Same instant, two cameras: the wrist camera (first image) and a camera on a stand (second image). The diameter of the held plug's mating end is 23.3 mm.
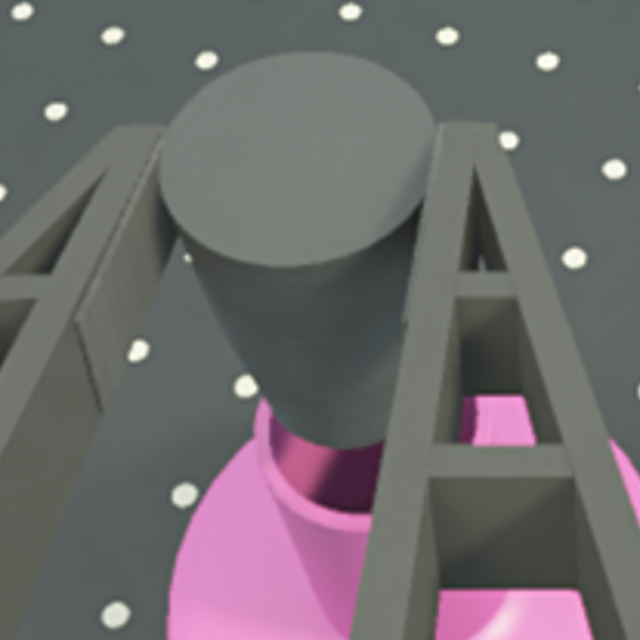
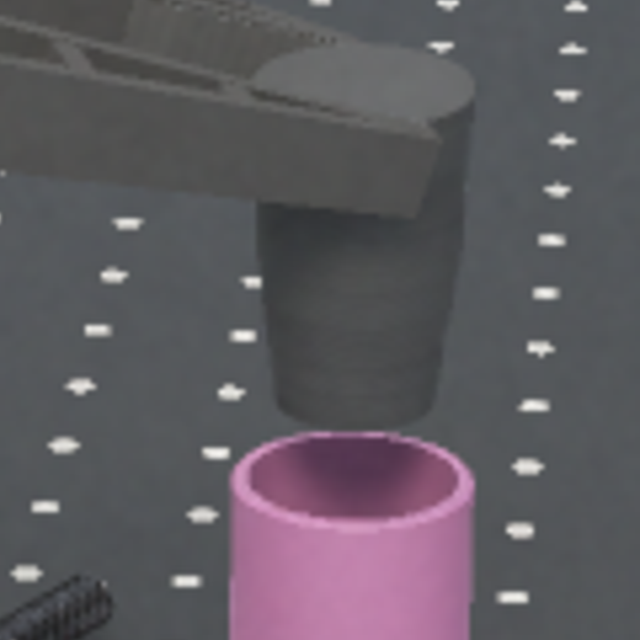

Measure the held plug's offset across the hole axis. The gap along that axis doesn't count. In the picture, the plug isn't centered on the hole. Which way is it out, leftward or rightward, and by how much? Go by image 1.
Leftward, 1.2 mm
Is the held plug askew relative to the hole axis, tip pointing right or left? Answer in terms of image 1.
left
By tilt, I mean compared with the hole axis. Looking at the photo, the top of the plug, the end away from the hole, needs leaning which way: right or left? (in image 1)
left
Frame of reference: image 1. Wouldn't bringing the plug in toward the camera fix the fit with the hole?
Yes
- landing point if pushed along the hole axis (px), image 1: [361, 416]
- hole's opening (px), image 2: [352, 477]
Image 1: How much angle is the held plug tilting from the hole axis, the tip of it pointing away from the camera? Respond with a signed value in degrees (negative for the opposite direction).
+1
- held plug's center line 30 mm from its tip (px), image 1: [312, 210]
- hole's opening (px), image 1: [373, 419]
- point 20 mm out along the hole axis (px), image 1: [346, 325]
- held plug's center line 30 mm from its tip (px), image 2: [361, 155]
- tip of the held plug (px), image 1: [349, 375]
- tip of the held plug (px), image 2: [354, 397]
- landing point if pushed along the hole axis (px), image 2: [353, 471]
